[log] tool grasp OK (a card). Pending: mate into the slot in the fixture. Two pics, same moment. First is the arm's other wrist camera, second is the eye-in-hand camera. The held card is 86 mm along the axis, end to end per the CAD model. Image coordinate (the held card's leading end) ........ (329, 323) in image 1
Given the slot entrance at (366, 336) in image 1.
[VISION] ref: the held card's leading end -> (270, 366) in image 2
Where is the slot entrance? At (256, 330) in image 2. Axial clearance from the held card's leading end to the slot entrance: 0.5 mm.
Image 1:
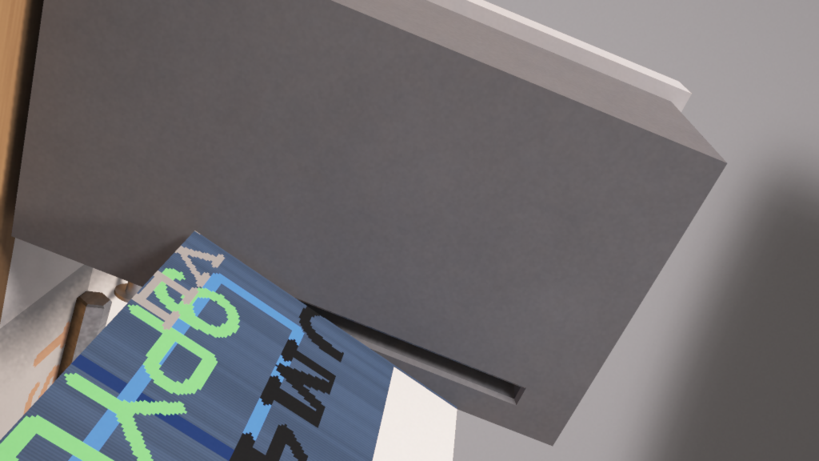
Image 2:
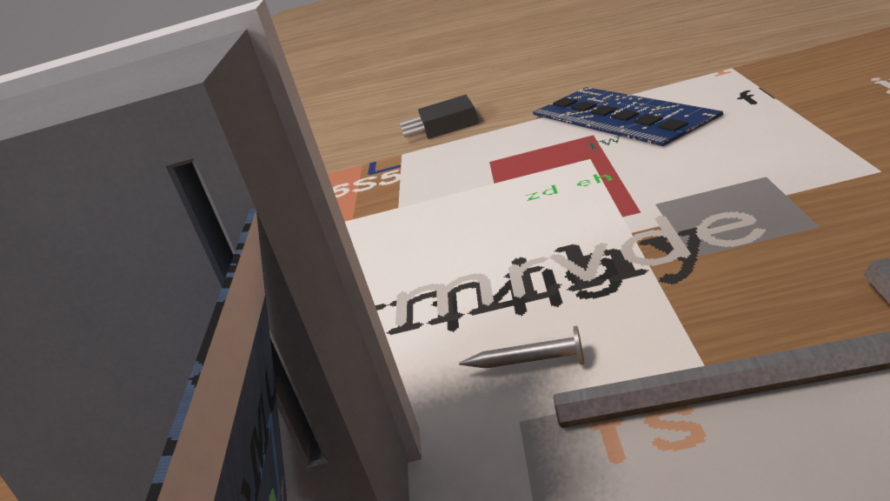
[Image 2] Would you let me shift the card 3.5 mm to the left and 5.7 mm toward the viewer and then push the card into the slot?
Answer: Not yet. Turn the card 15° anticlockwise, as seen from its back end. Then make that move, and guide it straight in.
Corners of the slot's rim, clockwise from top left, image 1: (214, 269), (521, 389), (514, 401), (211, 283)
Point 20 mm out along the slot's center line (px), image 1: (342, 411)
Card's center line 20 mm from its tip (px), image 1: (299, 398)
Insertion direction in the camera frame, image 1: [0.12, -0.40, 0.91]
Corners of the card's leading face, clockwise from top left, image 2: (251, 217), (257, 217), (286, 490), (281, 490)
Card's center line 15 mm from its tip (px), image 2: (258, 427)
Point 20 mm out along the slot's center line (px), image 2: (234, 413)
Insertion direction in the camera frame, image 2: [-0.08, -0.45, 0.89]
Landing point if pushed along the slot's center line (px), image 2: (270, 364)
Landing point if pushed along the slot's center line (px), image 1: (330, 321)
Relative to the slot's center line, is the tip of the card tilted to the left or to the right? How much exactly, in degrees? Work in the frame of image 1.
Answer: 1° left
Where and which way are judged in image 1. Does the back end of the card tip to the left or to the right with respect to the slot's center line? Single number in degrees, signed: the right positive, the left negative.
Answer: 1
